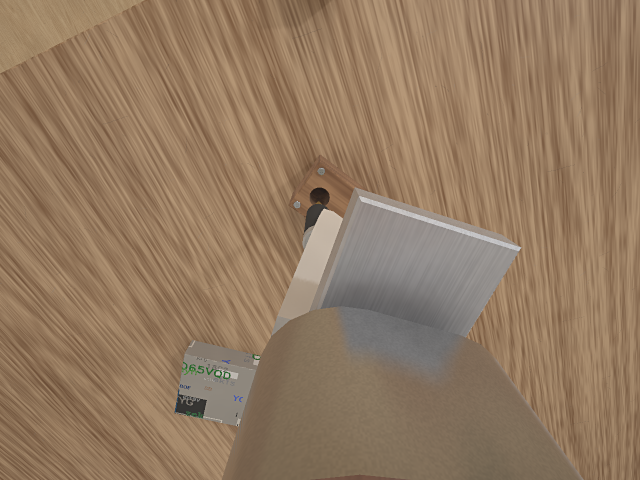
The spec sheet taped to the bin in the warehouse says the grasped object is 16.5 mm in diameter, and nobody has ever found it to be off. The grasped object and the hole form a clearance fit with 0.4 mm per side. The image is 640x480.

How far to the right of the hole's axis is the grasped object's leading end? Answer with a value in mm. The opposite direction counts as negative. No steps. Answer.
-0.7
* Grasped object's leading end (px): (318, 202)
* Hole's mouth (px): (319, 197)
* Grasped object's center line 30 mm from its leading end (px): (318, 213)
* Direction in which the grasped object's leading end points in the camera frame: [0.00, -0.38, 0.93]
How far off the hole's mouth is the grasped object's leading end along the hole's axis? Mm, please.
Can't tell exactly when looking along the axis: about 3 to 30 mm. A side view would settle it.
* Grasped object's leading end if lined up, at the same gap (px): (319, 202)
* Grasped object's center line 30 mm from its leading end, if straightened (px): (318, 213)
